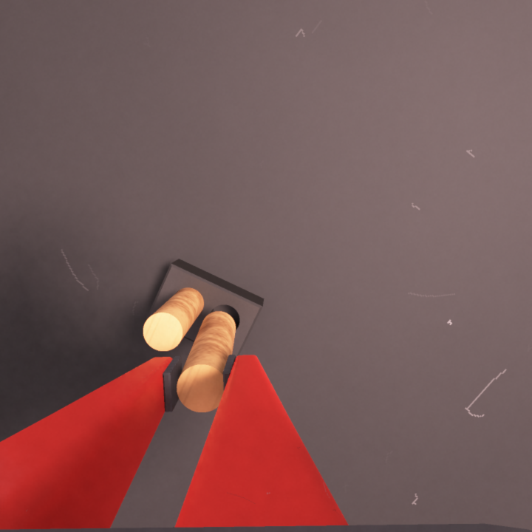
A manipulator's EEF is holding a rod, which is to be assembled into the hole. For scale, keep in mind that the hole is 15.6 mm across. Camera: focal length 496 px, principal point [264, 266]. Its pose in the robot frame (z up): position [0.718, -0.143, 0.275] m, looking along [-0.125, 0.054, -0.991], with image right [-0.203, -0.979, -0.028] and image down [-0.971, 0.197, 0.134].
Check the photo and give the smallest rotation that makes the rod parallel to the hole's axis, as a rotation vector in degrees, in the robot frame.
[-3, 1, 0]
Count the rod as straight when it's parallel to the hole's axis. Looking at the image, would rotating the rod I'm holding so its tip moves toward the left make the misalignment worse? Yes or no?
Yes
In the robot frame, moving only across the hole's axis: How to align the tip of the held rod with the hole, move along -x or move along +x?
-x
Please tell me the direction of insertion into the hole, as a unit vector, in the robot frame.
[0.00, 0.00, -1.00]
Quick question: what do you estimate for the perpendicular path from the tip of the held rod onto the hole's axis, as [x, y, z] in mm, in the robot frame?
[-1.9, 0.4, 0.0]
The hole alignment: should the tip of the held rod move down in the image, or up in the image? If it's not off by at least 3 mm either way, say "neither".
neither
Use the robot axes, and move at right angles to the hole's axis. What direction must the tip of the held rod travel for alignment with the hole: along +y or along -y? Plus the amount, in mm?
+y, 0.4 mm
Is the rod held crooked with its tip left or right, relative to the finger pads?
Left
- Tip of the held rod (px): [218, 327]
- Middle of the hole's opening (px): [224, 320]
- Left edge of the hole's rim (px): [208, 319]
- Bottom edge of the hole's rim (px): [224, 335]
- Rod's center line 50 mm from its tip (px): [208, 364]
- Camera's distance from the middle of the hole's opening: 24.7 cm
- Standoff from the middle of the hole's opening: 22.4 mm
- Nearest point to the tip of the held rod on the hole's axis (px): [218, 332]
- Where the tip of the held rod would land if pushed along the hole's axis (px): [224, 316]
